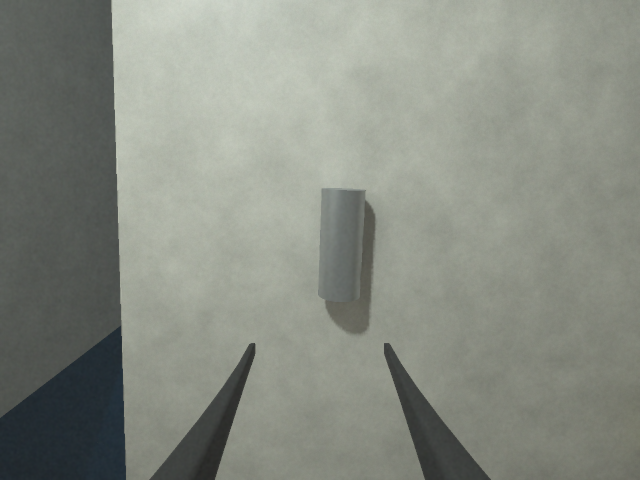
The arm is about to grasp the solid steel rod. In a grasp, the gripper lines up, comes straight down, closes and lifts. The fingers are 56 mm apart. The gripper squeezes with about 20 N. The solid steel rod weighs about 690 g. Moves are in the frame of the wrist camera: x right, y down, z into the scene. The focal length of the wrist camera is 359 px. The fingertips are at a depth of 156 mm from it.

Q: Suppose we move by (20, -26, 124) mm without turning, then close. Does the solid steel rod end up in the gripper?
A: No

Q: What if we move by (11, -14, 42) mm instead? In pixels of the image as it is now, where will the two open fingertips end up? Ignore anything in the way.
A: (288, 300) and (390, 300)

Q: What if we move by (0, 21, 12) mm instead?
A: (260, 385) and (379, 385)
